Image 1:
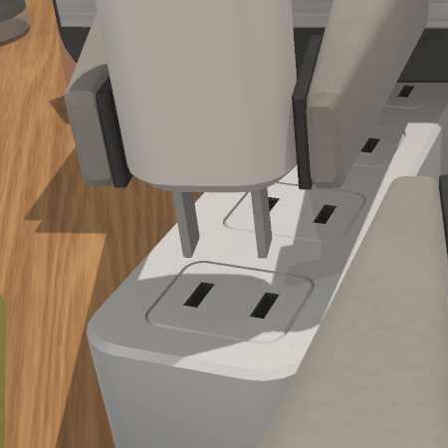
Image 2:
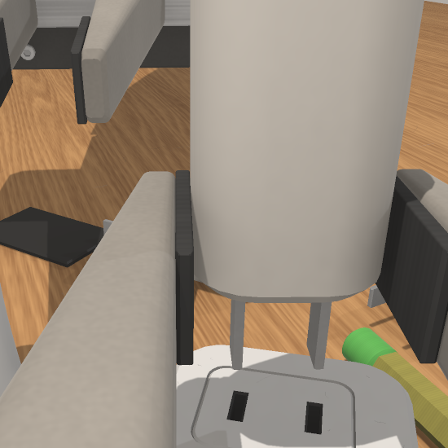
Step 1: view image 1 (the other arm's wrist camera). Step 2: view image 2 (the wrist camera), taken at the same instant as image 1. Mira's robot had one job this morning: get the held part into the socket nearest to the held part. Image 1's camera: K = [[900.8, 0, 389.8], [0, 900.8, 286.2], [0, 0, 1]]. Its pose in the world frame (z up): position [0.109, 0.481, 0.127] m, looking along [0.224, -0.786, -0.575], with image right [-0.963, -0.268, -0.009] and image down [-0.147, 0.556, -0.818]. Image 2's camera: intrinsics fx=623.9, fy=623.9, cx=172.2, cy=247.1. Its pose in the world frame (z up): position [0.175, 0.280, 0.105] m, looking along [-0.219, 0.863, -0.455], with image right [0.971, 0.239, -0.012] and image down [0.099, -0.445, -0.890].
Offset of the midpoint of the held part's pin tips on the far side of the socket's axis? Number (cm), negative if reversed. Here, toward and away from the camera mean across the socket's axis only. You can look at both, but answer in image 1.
0.0

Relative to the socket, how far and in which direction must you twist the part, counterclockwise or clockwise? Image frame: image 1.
Twist it 14° clockwise.
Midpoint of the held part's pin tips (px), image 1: (228, 249)
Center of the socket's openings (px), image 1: (231, 299)
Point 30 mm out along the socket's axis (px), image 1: (211, 147)
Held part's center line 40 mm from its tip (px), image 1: (197, 18)
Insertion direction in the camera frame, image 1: [0.01, 0.82, 0.58]
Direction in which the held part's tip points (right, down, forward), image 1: [0.01, 0.82, 0.58]
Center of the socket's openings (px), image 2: (275, 411)
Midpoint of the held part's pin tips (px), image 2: (275, 358)
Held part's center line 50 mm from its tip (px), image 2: (300, 33)
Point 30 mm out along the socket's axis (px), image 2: (288, 254)
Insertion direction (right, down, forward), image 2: [0.01, 0.89, 0.46]
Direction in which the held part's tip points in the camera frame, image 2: [0.01, 0.89, 0.46]
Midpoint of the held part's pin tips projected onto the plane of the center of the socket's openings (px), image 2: (271, 410)
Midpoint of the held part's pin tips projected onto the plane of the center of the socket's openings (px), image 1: (235, 300)

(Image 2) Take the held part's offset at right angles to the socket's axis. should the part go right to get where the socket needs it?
yes

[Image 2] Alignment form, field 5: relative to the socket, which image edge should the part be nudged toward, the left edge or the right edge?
Right edge
